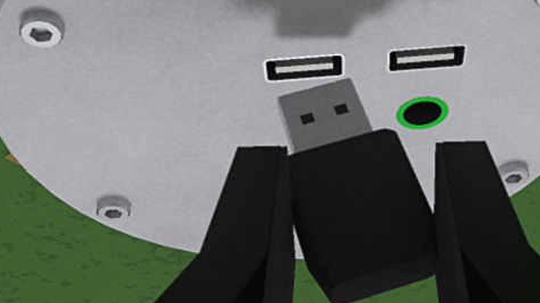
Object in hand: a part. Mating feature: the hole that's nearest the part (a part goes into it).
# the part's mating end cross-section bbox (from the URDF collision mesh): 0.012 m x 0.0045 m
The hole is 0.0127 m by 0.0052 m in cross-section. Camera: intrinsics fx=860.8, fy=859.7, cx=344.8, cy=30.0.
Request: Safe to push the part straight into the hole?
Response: Not yet. Tilt the part's back end 13° to the left, pivoting on its tip. Shift the part 1.2 mm to the left and 4.4 mm further from the camera. Then slide it straight in.
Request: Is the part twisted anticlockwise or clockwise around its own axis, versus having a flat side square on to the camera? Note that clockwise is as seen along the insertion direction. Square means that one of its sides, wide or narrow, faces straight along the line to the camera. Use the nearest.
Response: Clockwise
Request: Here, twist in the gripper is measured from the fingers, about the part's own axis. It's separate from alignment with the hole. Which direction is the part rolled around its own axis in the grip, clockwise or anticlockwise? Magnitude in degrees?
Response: 0°
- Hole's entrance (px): [304, 68]
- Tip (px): [314, 95]
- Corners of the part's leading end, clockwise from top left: [275, 95], [350, 76], [351, 94], [278, 113]
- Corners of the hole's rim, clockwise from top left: [265, 60], [342, 54], [342, 75], [267, 81]
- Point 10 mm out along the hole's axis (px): [308, 115]
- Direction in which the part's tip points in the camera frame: [-0.31, -0.69, 0.65]
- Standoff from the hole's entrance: 9.5 mm
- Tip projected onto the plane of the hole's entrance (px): [310, 49]
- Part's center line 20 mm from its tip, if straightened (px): [323, 206]
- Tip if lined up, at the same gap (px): [307, 113]
